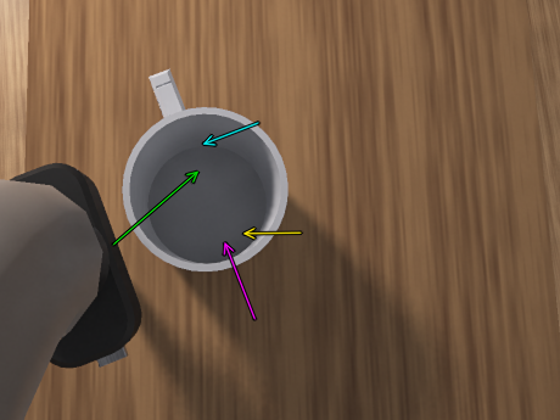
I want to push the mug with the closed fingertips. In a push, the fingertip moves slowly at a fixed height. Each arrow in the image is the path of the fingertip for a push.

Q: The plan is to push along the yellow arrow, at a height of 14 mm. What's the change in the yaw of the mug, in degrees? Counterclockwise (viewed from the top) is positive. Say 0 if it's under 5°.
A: -15
